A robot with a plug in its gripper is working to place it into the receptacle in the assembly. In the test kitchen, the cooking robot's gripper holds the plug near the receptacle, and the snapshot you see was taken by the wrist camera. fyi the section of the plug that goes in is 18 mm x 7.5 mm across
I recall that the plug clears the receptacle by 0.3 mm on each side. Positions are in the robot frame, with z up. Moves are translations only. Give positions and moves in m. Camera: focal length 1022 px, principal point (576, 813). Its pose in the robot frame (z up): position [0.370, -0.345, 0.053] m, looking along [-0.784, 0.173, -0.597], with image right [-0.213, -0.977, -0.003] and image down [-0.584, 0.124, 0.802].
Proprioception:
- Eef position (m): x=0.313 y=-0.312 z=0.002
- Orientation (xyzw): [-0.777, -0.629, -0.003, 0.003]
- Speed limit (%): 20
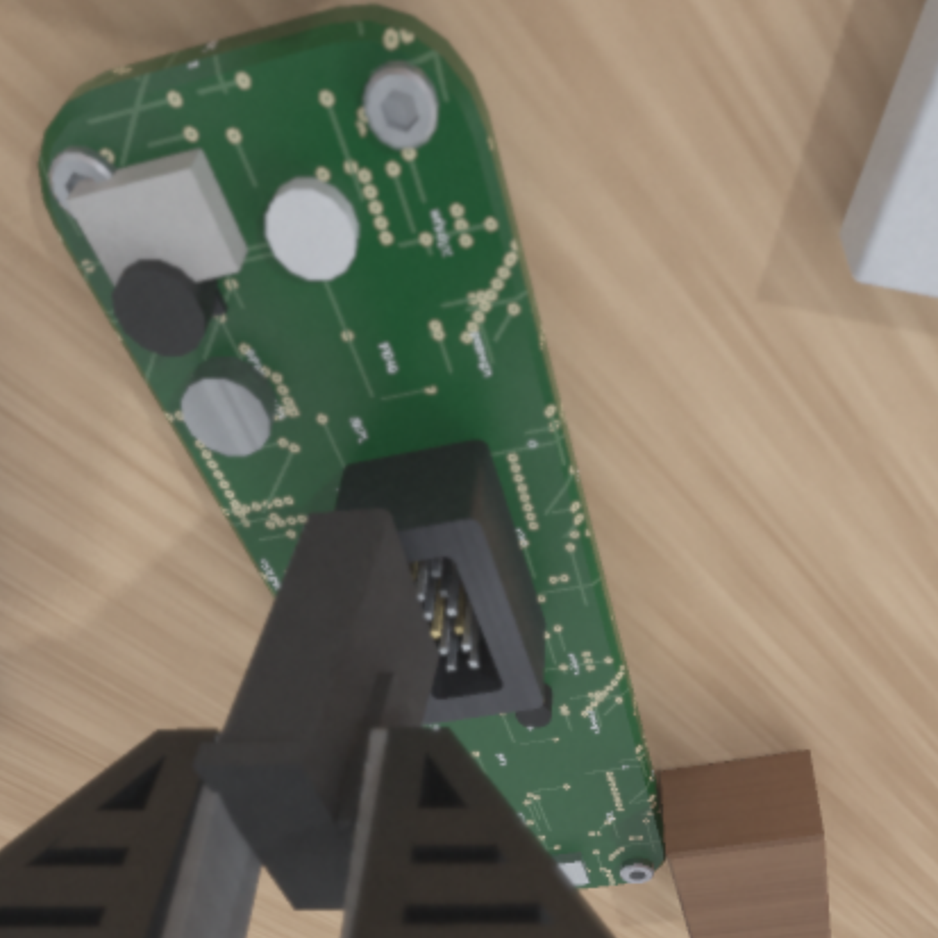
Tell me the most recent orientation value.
[-0.777, -0.629, -0.003, 0.003]

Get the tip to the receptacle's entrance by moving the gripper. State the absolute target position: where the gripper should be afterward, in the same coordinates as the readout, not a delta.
x=0.303 y=-0.315 z=-0.001
